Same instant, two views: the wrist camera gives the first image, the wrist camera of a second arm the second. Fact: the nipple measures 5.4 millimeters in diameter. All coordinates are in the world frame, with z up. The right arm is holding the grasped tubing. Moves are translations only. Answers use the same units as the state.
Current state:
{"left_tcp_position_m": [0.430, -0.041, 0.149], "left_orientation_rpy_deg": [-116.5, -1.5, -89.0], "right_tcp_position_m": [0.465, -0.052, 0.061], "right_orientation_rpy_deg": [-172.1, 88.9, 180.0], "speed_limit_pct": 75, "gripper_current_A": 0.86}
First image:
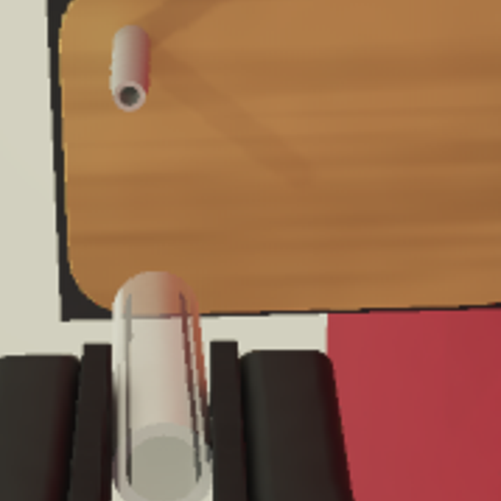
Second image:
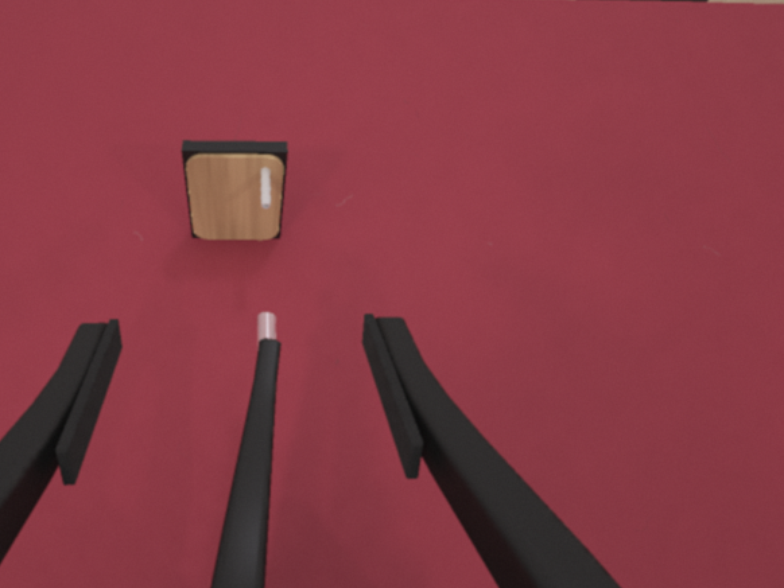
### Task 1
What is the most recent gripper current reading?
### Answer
0.86 A
